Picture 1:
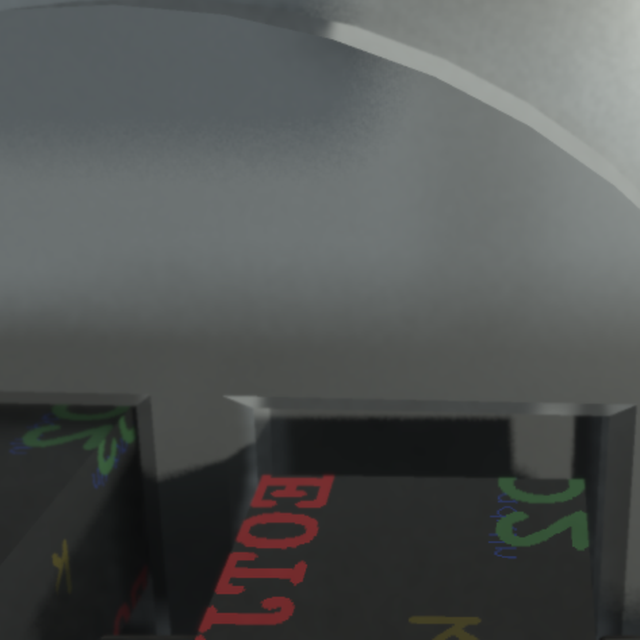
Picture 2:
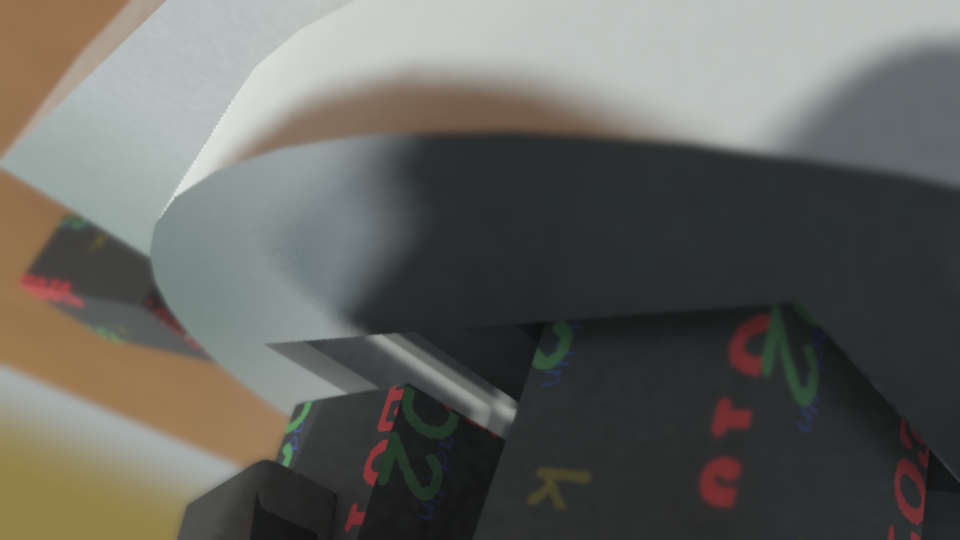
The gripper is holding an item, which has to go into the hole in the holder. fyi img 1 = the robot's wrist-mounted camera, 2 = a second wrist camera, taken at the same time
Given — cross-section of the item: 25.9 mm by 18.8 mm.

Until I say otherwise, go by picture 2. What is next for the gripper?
Swing the item's rear end 5° left and 4° away from the camera, pivoting on its tip. Then slide it straight in.
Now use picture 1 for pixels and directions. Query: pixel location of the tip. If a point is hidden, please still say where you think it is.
(427, 565)
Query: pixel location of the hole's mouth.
(430, 544)
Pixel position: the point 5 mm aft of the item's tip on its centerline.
(421, 606)
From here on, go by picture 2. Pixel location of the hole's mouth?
(450, 415)
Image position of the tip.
(442, 441)
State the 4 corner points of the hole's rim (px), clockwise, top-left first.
(286, 352), (416, 344), (617, 479), (473, 462)
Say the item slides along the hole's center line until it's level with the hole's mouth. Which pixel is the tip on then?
(452, 415)
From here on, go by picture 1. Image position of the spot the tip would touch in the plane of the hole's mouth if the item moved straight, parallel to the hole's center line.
(430, 546)
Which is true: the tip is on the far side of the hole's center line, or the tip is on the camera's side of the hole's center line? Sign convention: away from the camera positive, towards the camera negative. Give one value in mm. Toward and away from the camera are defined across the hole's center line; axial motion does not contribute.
0
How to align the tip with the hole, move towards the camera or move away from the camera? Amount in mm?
0 mm
